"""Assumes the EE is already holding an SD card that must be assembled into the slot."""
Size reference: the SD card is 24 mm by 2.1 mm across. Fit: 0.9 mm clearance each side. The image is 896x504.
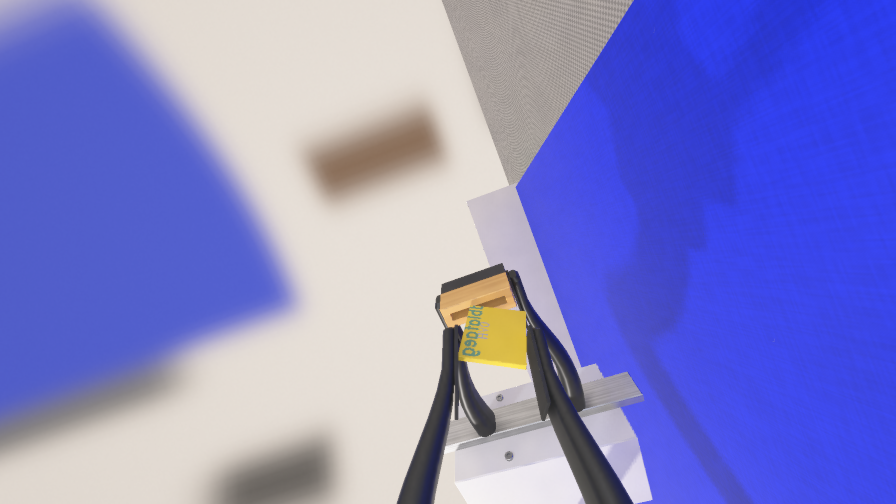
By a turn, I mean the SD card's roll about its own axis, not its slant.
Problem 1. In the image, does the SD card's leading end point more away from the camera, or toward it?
away
